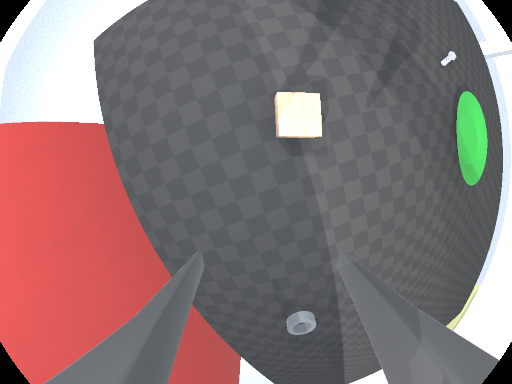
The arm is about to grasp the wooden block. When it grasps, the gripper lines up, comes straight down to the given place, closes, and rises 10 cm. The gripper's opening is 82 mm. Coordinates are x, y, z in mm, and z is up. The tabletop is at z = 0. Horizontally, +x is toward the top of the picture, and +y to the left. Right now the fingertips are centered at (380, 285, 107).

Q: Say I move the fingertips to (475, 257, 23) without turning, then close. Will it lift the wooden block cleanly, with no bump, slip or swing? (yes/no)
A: yes

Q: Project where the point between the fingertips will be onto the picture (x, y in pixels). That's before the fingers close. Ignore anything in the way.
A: (297, 114)

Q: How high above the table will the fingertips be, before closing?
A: 23 mm

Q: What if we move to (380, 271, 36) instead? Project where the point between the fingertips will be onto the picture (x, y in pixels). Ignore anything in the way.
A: (282, 216)

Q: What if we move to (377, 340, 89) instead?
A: (191, 247)

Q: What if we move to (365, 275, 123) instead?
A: (291, 299)

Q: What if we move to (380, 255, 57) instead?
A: (303, 225)
